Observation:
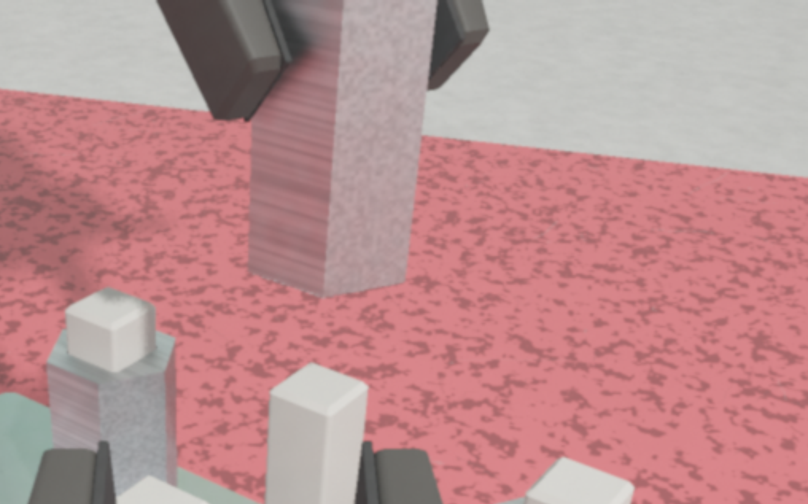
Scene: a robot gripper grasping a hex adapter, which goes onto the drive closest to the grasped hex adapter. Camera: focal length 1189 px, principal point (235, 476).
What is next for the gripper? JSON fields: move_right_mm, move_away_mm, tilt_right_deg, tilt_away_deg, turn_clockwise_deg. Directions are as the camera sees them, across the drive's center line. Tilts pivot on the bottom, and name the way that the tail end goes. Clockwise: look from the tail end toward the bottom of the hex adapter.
{"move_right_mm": 0.0, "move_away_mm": 10.7, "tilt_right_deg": 0, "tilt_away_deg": 0, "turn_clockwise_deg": 0}
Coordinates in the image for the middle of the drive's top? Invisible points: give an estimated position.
(319, 384)
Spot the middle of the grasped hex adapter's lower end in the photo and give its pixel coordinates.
(328, 259)
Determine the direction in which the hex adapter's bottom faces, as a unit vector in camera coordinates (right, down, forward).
[-0.02, 0.82, 0.58]
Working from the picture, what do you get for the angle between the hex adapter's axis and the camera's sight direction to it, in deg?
65°
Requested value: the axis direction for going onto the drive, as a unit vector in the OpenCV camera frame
[-0.02, 0.82, 0.58]
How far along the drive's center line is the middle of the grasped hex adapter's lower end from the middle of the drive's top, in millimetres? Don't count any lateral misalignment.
28.0 mm
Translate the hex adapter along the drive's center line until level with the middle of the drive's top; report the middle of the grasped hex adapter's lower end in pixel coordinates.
(316, 417)
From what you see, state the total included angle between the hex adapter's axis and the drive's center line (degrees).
0°
